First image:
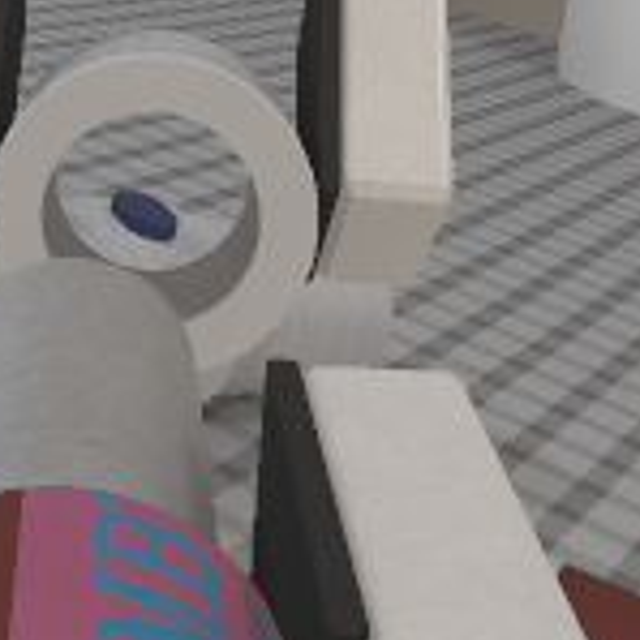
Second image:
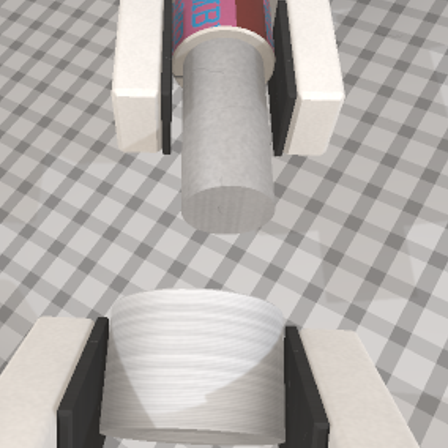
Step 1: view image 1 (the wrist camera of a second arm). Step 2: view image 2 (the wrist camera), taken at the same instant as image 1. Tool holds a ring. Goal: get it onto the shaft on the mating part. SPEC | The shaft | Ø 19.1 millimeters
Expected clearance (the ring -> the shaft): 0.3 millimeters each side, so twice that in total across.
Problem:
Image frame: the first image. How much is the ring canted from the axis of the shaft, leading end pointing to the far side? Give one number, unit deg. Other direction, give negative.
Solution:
-7

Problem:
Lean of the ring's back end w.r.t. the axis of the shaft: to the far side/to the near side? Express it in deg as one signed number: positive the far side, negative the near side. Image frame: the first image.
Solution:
7

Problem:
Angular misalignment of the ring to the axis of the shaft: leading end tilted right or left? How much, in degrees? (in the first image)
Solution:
Left, 2°

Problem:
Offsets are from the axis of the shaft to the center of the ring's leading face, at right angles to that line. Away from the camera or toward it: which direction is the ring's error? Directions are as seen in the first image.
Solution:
Toward the camera.

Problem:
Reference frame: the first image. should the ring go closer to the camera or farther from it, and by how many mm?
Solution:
farther from the camera, 4.1 mm

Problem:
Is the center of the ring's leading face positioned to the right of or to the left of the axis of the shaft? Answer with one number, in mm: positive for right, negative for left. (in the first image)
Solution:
6.7

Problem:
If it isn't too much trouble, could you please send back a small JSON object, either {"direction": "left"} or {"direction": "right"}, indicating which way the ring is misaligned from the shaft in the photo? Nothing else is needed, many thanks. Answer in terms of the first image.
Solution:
{"direction": "right"}
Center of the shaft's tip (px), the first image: (71, 374)
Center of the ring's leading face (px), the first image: (150, 220)
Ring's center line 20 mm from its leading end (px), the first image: (151, 177)
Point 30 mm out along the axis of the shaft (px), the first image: (77, 239)
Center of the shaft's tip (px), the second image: (227, 211)
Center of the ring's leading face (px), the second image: (197, 313)
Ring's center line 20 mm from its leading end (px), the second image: (192, 433)
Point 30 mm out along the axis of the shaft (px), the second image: (232, 356)
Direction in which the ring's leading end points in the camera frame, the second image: [0.05, -0.91, 0.42]
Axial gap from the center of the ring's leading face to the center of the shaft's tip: 23.7 mm
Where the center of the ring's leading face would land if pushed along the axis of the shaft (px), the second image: (196, 199)
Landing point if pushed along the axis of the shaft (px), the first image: (158, 324)

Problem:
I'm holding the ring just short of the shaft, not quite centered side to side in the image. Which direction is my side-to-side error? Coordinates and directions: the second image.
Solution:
Leftward.
